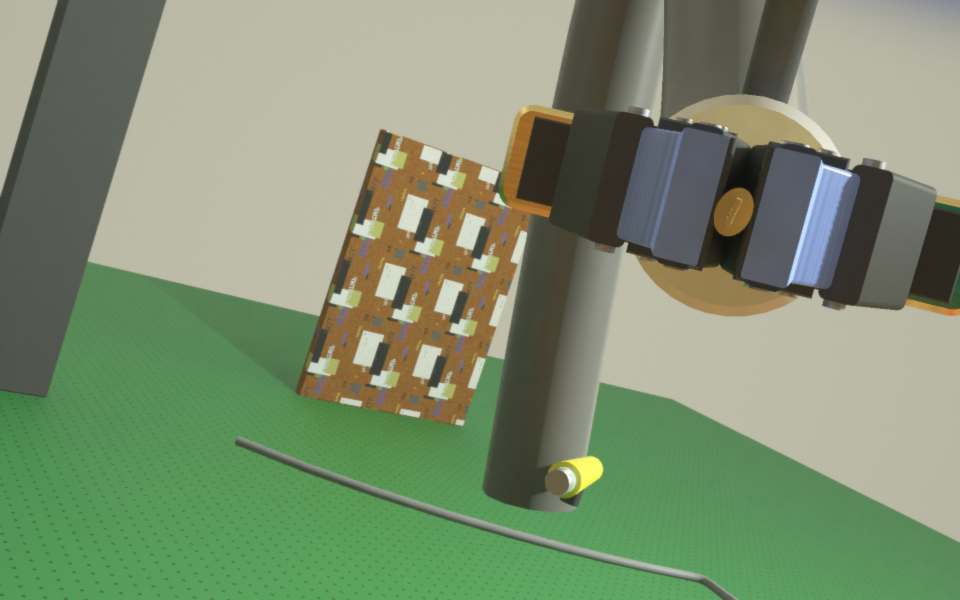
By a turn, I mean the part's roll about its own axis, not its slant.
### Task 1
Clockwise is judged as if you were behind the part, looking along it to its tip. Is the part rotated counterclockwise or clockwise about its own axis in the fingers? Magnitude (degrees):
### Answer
11° counterclockwise
